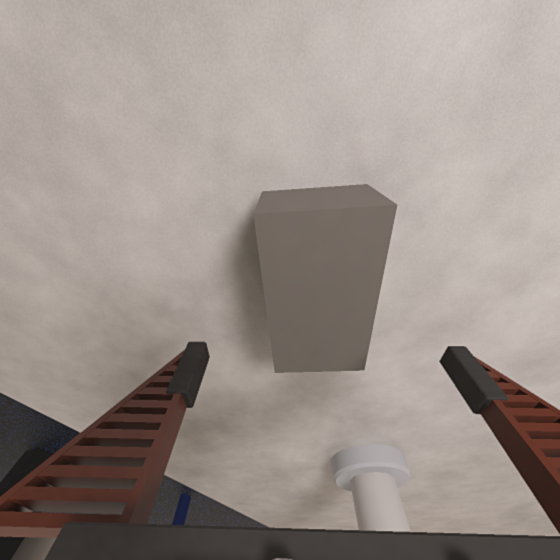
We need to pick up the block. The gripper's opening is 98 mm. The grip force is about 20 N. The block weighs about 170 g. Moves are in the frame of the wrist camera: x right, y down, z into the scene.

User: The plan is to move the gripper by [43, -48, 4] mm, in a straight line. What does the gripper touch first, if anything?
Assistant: The block

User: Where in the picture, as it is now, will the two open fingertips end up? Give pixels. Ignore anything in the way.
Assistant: [309, 237] and [536, 239]
